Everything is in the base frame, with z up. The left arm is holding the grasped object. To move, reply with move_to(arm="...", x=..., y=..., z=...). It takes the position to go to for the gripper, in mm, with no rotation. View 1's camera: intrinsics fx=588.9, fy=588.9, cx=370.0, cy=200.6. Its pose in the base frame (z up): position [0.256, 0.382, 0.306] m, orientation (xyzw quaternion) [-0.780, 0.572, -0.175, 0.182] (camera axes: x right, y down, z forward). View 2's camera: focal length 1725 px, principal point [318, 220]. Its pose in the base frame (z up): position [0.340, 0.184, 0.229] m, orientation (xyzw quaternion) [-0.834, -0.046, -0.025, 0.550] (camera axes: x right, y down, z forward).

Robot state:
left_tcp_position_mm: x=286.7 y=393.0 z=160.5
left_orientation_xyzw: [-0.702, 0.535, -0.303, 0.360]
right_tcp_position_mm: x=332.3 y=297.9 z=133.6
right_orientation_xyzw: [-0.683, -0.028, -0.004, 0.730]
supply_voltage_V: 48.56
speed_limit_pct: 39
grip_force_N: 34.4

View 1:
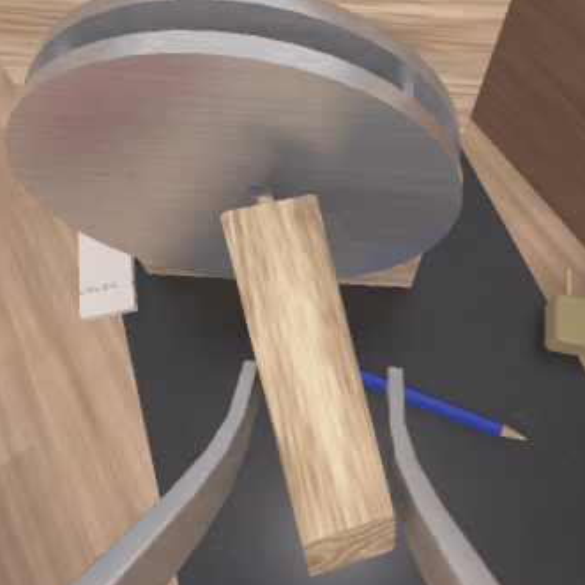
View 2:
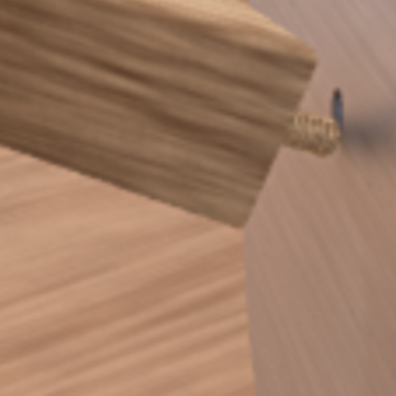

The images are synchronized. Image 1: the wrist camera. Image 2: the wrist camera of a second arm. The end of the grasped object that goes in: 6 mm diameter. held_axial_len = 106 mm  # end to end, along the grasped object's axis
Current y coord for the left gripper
393.0 mm
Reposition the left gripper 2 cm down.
move_to(arm="left", x=286.7, y=393.0, z=140.5)
